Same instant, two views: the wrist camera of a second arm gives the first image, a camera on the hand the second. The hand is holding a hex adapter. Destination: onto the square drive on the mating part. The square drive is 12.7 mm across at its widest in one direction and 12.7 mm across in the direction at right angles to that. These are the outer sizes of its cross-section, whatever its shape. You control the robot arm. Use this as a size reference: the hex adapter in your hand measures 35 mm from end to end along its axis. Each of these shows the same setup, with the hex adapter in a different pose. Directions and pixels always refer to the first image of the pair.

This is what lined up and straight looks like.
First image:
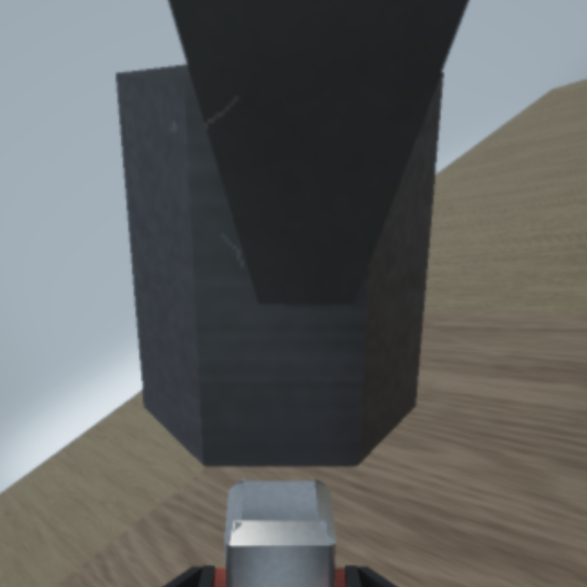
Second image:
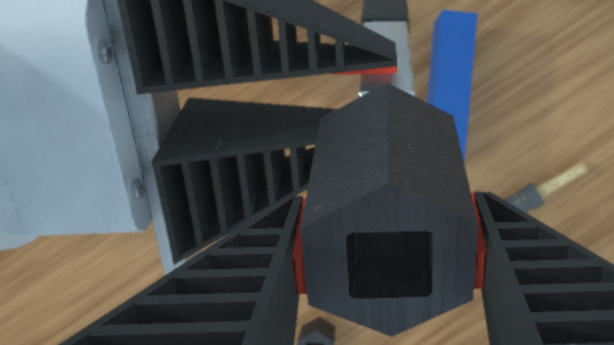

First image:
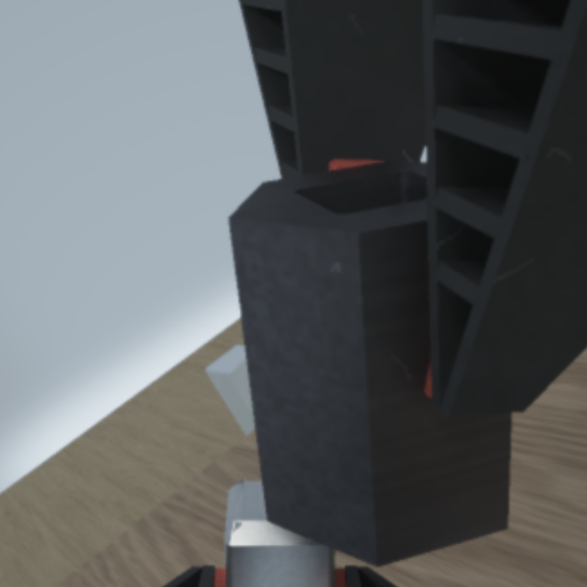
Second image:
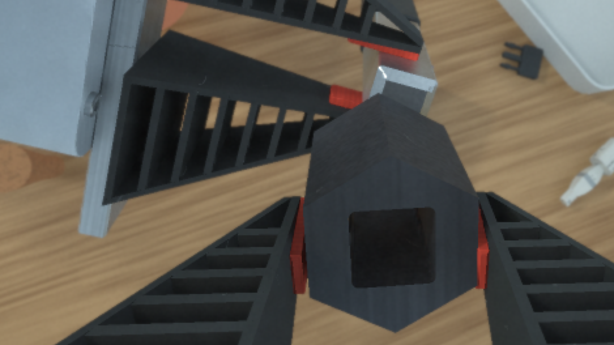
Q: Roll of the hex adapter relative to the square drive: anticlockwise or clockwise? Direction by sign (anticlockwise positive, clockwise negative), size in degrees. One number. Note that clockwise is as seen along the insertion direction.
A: 18
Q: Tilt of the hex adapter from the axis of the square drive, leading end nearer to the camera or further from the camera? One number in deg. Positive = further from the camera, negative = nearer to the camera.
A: 0

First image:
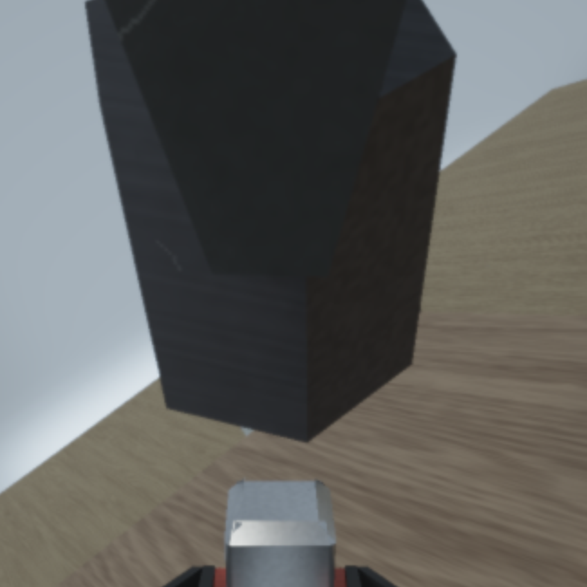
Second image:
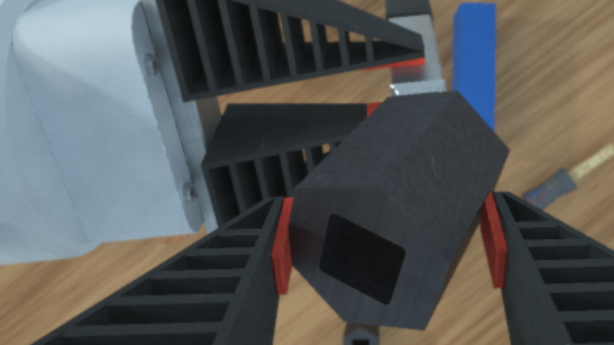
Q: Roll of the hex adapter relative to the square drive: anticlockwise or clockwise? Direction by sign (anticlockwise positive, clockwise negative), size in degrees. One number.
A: -19
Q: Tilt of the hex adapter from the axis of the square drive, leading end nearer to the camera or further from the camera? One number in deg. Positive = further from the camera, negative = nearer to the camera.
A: 25
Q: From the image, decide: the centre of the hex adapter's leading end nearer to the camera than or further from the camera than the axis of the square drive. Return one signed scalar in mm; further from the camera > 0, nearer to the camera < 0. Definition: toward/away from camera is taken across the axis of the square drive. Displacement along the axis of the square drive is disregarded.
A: 2.6
